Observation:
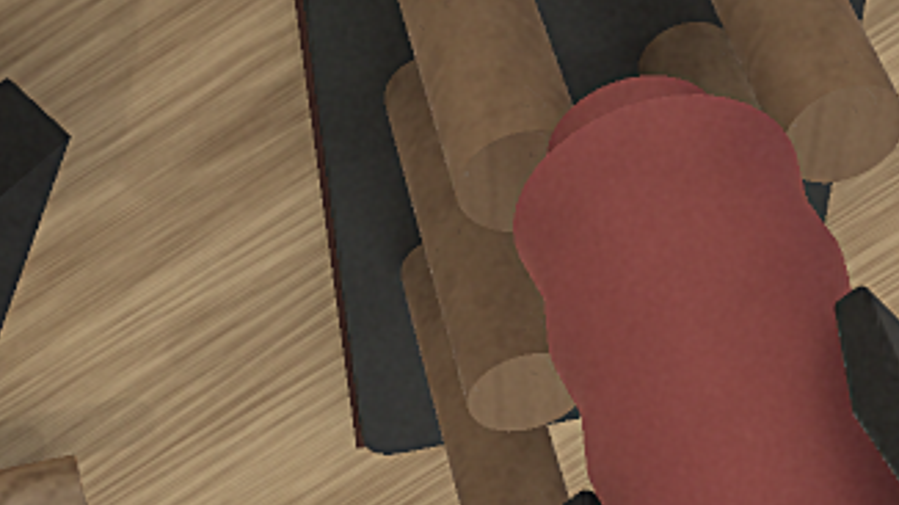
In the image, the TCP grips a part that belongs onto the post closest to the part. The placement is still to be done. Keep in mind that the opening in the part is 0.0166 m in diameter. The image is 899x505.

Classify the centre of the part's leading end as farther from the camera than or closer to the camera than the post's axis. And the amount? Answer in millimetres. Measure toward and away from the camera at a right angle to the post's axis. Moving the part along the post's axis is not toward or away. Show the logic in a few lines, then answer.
Leading end at (634, 142), post at (526, 182)
Gap along the axis ≈ 0.2 mm
Pushed straight on, it lands at (634, 141)
Its miss has a component of 3.7 px closer to the camera
Scale that way ≈ 6.0 px/mm
Offset = 3.7 / 6.0 = 0.6 mm
Answer: Closer, 0.6 mm
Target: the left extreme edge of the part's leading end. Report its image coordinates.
(549, 171)
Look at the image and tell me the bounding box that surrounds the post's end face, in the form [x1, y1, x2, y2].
[456, 130, 594, 231]
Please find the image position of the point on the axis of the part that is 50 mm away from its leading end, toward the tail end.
(767, 483)
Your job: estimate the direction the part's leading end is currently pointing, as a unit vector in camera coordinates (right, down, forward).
[-0.34, -0.75, 0.56]
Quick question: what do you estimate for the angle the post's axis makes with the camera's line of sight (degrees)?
46°
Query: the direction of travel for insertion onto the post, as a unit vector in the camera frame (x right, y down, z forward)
[-0.34, -0.75, 0.56]
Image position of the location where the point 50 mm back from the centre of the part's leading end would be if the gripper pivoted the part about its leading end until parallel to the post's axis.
(767, 483)
